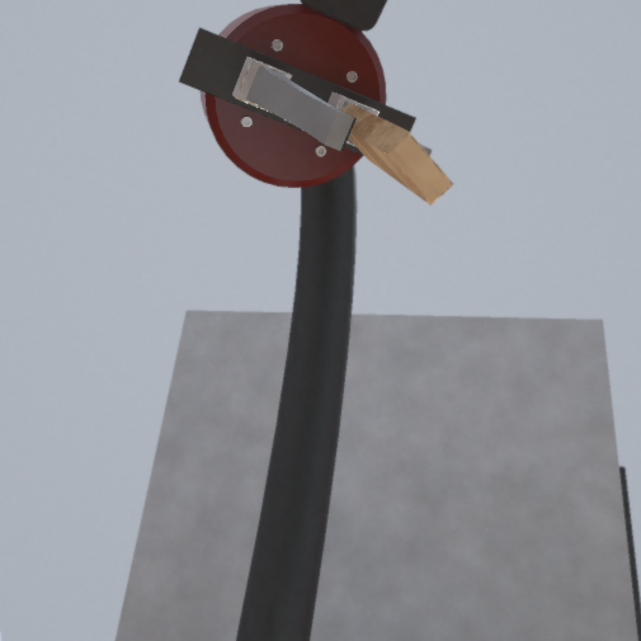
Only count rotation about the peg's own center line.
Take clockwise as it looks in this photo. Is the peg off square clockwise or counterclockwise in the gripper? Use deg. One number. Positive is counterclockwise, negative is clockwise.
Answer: -25
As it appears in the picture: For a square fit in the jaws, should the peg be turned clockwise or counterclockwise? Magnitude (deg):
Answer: 25° counterclockwise
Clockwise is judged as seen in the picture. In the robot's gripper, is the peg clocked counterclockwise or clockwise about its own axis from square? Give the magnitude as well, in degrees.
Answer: 25° clockwise
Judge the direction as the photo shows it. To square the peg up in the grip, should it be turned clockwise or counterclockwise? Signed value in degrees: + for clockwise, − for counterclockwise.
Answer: -25
